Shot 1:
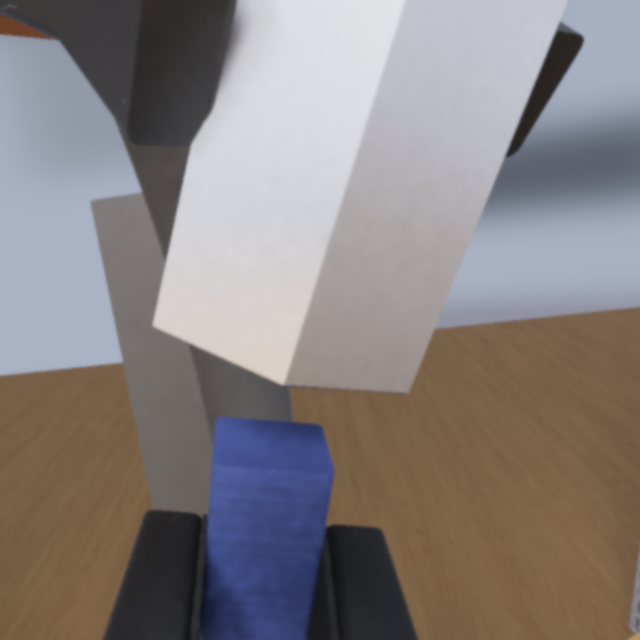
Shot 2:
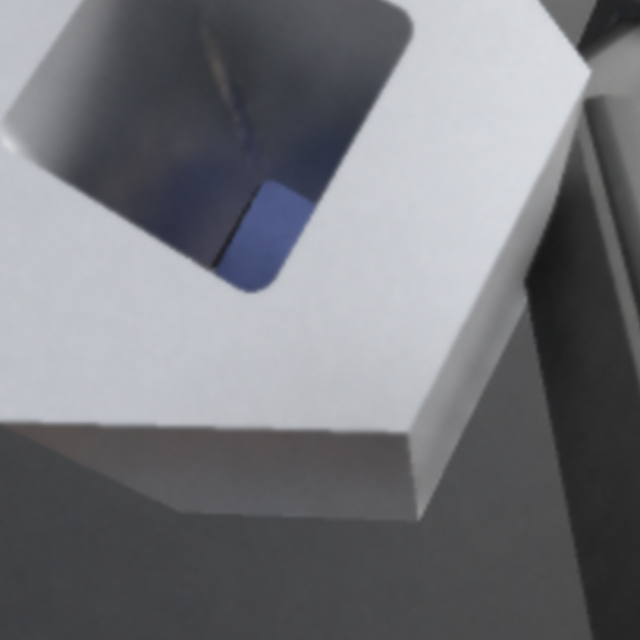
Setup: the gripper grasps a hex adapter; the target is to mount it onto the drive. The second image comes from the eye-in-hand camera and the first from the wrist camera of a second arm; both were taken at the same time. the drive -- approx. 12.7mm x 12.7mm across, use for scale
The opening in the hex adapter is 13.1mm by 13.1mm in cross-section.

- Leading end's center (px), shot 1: (278, 341)
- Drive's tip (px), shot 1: (271, 442)
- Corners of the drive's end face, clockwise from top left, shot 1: (216, 416), (321, 424), (335, 474), (211, 464)
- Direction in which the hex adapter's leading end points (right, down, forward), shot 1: [-0.24, 0.89, 0.39]
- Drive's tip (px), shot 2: (312, 268)
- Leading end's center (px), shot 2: (297, 303)
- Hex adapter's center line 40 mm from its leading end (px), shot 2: (220, 114)
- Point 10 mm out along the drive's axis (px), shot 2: (325, 247)
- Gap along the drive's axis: 0.0104 m
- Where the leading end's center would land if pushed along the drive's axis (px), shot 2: (286, 319)
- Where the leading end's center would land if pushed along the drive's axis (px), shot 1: (269, 427)

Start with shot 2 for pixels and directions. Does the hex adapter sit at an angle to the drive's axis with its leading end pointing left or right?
Right

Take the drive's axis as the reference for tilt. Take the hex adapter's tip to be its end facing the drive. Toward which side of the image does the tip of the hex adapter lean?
Right

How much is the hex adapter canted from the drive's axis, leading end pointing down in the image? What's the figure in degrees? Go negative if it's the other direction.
5.0

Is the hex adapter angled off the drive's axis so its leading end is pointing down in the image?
Yes

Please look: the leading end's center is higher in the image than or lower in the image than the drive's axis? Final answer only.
Lower

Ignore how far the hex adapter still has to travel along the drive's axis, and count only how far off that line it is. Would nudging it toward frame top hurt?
No

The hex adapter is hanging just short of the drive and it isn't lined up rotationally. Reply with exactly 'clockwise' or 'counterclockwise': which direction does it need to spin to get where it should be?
counterclockwise

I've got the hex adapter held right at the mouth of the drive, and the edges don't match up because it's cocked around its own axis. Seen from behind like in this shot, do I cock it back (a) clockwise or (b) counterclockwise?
b
